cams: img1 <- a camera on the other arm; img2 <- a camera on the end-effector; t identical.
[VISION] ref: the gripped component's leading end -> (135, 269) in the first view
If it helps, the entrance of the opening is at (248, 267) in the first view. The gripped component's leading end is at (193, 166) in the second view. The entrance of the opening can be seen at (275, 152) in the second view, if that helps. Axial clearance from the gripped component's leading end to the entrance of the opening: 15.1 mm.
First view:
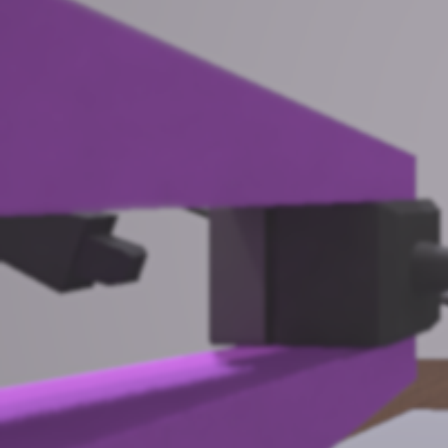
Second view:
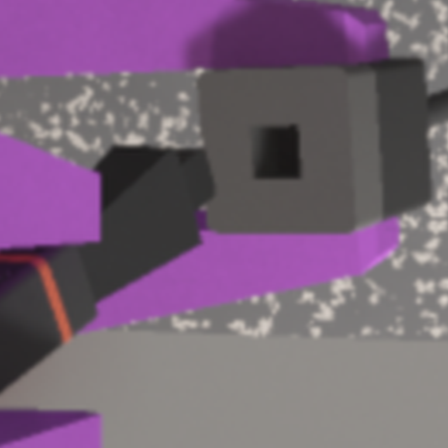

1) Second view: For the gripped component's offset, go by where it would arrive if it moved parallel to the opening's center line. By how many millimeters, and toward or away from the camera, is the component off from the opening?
1 mm away from the camera.
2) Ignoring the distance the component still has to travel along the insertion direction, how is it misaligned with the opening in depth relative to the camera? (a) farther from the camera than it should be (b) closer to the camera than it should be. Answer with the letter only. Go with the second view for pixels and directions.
a
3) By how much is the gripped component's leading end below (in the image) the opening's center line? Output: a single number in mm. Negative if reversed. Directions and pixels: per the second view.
0
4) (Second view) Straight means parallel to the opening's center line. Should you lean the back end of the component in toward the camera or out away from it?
toward
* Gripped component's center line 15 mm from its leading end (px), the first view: (30, 232)
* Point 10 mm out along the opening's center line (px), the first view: (178, 267)
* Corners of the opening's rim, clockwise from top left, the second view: (249, 125), (298, 124), (301, 178), (253, 179)
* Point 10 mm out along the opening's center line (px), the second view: (231, 162)
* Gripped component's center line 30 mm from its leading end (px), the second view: (5, 317)
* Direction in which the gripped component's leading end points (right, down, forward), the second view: [0.35, -0.47, 0.81]
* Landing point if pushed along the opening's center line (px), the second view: (263, 150)
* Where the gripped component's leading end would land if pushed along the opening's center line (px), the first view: (242, 270)
